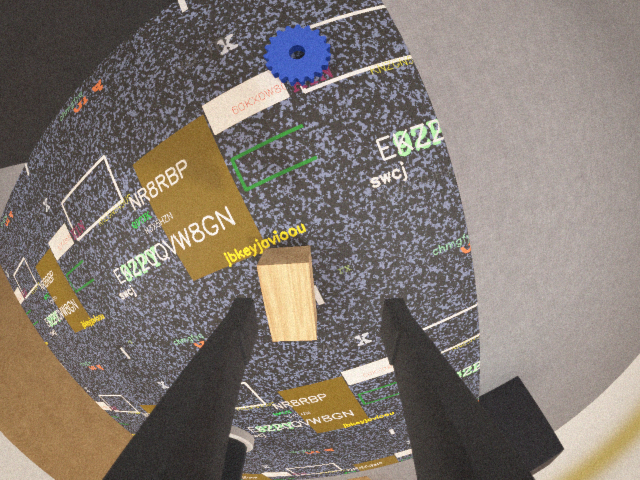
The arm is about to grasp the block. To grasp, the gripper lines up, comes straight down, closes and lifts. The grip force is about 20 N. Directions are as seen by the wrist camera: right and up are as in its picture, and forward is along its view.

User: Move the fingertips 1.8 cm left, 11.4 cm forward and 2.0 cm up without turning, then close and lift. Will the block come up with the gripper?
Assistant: No

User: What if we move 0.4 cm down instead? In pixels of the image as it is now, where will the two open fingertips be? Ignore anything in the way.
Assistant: (257, 324) and (381, 324)

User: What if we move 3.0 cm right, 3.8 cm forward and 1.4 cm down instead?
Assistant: (324, 321) and (413, 317)

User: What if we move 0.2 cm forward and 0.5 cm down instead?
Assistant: (258, 324) and (380, 325)

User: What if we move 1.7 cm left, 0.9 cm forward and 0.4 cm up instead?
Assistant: (227, 300) and (342, 303)

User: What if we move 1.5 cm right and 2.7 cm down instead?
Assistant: (291, 371) and (408, 367)

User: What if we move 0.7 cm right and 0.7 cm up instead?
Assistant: (270, 300) and (396, 299)

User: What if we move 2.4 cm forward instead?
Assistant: (267, 302) and (371, 302)

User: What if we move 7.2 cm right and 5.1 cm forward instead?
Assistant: (389, 292) and (463, 288)
